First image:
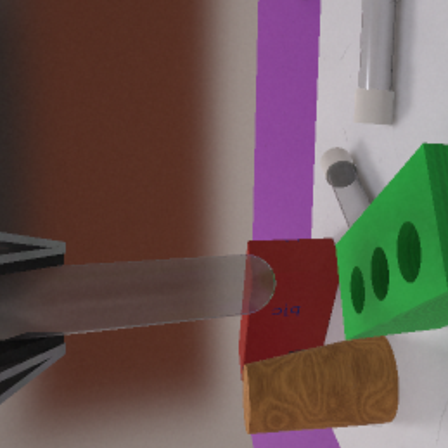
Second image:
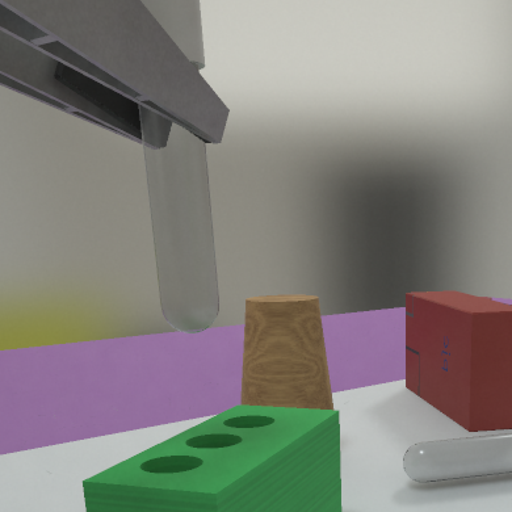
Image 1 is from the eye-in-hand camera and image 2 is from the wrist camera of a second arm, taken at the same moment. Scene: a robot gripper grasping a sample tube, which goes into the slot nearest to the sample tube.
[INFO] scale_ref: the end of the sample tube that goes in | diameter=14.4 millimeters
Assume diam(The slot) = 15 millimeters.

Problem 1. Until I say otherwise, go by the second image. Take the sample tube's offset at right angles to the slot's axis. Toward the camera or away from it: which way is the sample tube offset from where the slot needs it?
Toward

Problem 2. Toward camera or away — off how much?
3.2 mm toward the camera.

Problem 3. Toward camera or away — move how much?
3.2 mm away from the camera.

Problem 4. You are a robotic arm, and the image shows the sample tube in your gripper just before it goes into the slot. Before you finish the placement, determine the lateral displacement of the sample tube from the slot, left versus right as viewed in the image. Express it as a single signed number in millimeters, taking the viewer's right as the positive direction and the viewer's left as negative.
-3.2 mm
